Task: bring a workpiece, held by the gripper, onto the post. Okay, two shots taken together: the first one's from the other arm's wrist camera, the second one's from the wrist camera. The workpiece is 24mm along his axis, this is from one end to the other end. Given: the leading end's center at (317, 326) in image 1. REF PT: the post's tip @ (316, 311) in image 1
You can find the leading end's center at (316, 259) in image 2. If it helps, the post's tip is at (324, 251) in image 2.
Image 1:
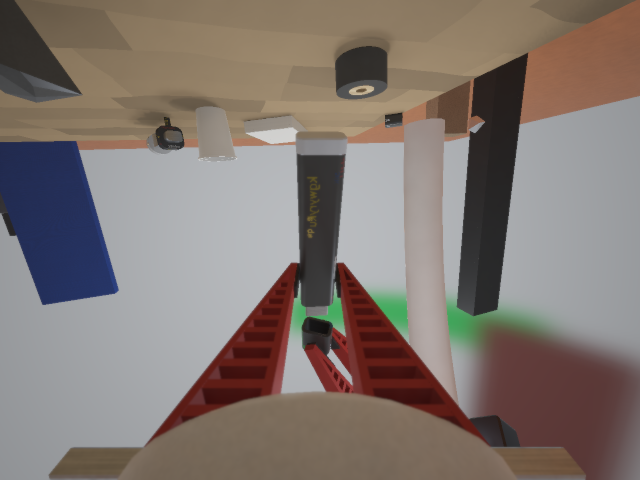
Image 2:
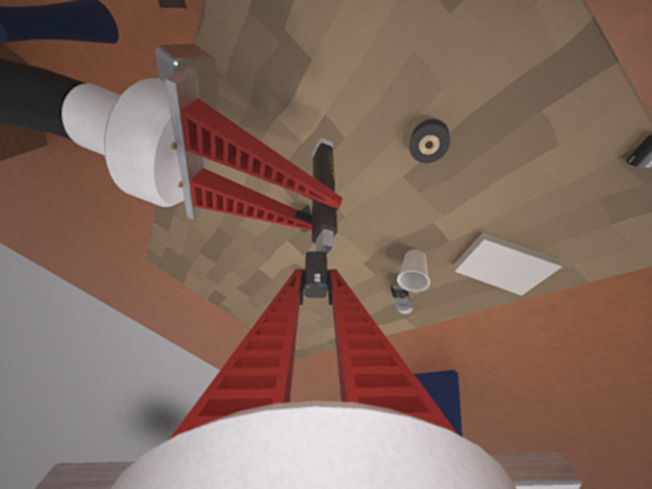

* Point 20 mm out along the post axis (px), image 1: (315, 327)
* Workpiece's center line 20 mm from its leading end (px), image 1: (316, 342)
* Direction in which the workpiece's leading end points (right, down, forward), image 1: [0.02, -0.81, -0.58]
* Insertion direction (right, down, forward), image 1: [0.02, -0.81, -0.58]
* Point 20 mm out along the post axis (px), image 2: (325, 275)
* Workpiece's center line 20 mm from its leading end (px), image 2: (315, 286)
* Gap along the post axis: 9.0 mm
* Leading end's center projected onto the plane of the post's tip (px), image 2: (316, 248)
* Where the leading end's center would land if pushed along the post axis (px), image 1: (317, 318)
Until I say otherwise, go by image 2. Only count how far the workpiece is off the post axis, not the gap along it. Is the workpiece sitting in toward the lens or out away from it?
in
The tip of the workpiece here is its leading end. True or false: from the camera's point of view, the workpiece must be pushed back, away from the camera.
True
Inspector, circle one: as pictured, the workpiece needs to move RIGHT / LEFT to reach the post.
Right
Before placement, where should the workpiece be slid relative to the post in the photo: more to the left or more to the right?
It should be slid more to the right.
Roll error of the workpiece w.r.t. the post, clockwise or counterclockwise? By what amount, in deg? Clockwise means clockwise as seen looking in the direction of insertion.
Counterclockwise, 20 degrees
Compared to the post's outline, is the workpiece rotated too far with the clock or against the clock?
against
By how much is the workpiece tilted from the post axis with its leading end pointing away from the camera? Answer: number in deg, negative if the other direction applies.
0
